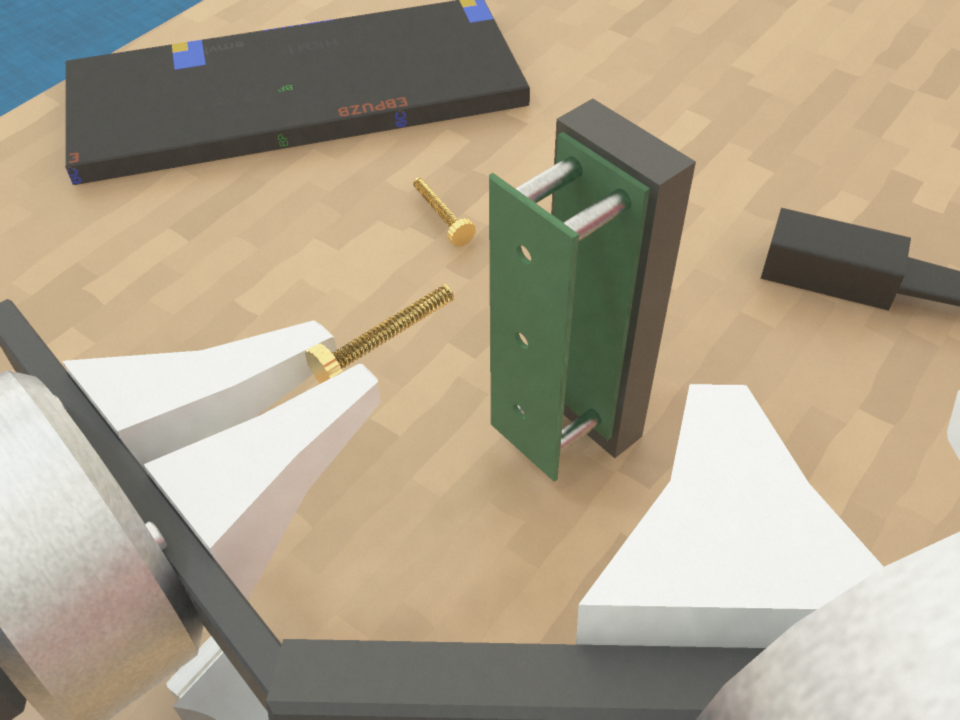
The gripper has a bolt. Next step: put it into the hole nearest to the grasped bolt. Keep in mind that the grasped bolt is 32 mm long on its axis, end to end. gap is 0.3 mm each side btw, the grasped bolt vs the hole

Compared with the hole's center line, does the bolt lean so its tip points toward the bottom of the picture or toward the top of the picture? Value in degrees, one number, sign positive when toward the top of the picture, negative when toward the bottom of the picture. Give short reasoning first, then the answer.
Tip at (448, 292)
30 mm back along its center line: (328, 366)
If it were straight, that would be at (329, 367)
The difference has a component of 1.5 px toward the top of the picture
At about 5.21 px/mm, that's 1.5 / 5.21 = 0.3 mm
Its back end leans asin(0.3 / 30) = 1° that way, so its tip points toward the bottom of the picture
Answer: -1
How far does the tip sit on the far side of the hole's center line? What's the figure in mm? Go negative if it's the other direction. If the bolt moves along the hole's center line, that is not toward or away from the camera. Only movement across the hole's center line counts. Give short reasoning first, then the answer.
Tip at (448, 292), hole at (523, 254)
Gap along the axis ≈ 20.2 mm
Pushed straight in, it lands at (521, 246)
Its miss has a component of 2.0 px nearer to the camera
Scale that way ≈ 2.36 px/mm
Offset = 2.0 / 2.36 = 0.8 mm
Answer: -0.8
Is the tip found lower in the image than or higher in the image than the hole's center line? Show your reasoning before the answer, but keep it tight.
Tip at (448, 292), hole at (523, 254)
Gap along the axis ≈ 20.2 mm
Pushed straight in, it lands at (521, 246)
Its miss has a component of 8.3 px toward the top of the picture
Scale that way ≈ 4.68 px/mm
Offset = 8.3 / 4.68 = 1.8 mm
Answer: higher
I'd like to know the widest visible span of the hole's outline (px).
21
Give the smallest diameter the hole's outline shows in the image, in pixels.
11
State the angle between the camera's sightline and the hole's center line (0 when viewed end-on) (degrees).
60
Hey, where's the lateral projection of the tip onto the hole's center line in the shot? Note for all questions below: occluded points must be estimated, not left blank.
(451, 300)
